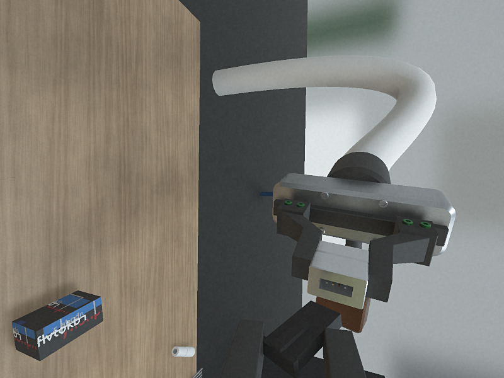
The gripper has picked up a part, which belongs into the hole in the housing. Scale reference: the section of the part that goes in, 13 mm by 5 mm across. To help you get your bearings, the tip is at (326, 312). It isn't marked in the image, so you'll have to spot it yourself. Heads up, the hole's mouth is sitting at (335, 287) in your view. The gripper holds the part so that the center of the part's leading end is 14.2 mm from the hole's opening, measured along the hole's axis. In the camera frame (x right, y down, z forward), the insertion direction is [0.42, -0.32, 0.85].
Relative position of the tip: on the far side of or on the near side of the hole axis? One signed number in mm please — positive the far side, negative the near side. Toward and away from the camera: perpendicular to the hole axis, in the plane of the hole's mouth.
0.7
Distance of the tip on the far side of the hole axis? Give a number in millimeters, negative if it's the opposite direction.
0.7
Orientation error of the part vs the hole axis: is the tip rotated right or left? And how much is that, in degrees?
24° right
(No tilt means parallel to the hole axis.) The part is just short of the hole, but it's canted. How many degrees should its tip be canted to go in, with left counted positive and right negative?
+24°
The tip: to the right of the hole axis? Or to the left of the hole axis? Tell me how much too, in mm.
1.4 mm left
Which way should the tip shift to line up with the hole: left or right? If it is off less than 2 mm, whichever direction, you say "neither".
neither
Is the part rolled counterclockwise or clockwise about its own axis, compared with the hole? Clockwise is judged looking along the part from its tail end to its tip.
counterclockwise
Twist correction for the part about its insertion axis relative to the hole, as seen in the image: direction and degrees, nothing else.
clockwise 13°
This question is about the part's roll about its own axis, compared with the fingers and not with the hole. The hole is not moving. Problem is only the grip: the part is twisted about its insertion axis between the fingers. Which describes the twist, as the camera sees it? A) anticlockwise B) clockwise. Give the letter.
A
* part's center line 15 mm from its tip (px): (301, 335)
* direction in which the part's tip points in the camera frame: [0.75, -0.23, 0.62]
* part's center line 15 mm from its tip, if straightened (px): (318, 345)
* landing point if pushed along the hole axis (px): (331, 287)
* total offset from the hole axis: 1.5 mm
